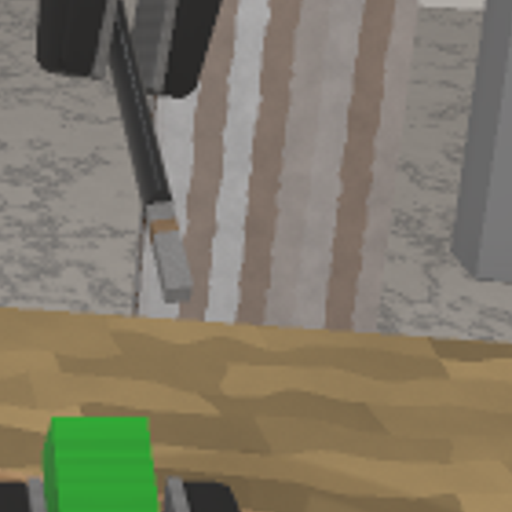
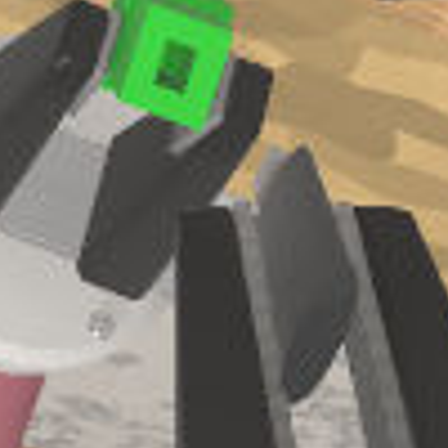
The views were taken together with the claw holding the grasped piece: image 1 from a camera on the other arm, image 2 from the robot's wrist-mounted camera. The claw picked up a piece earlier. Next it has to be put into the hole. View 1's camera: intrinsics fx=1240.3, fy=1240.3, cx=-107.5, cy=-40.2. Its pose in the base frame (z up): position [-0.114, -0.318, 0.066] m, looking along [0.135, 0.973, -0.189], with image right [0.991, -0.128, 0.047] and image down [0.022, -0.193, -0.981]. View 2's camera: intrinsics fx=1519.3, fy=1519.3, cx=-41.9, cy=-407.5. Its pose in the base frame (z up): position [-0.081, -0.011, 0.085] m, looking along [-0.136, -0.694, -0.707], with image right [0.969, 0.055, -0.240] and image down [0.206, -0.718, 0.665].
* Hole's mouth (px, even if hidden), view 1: [92, 435]
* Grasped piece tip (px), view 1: [179, 295]
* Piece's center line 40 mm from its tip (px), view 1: [116, 34]
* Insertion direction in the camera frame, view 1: [0.00, 0.77, -0.64]
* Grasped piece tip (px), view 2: [275, 170]
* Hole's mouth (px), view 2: [176, 67]
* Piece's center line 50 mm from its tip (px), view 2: [316, 327]
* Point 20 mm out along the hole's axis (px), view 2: [193, 100]
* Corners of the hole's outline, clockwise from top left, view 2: [168, 39], [198, 50], [184, 94], [153, 83]
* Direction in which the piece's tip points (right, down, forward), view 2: [0.14, 0.11, 0.98]
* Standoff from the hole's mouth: 16 mm
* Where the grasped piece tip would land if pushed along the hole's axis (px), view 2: [254, 137]
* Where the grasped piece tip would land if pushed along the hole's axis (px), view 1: [198, 421]
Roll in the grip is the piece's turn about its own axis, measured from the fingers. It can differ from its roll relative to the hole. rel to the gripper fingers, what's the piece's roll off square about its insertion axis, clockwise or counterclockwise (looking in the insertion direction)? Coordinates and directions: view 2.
clockwise
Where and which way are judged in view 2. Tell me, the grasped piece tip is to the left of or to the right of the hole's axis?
Right
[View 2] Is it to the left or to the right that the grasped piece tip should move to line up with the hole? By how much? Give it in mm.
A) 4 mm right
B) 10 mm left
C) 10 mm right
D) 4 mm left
B
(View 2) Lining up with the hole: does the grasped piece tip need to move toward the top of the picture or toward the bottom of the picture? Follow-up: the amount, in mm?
Up, 9 mm
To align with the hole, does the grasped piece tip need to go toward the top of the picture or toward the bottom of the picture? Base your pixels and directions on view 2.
Up
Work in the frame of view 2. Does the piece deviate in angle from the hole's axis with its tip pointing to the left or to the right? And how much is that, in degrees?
Right, 5°
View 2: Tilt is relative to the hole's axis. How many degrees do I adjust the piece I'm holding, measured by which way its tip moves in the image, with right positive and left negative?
-5°
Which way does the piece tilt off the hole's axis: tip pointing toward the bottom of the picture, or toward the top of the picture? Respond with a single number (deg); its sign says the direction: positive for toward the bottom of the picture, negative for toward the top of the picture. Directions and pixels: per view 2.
0
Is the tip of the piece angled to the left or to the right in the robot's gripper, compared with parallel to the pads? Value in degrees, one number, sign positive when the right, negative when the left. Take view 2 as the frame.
5
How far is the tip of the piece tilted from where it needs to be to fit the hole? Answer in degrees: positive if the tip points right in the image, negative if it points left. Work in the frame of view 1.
+4°
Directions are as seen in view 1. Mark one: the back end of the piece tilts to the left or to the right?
left
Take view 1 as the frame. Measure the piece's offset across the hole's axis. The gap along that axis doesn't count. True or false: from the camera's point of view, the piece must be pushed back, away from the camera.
True
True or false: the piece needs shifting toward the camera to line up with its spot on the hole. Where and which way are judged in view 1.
False
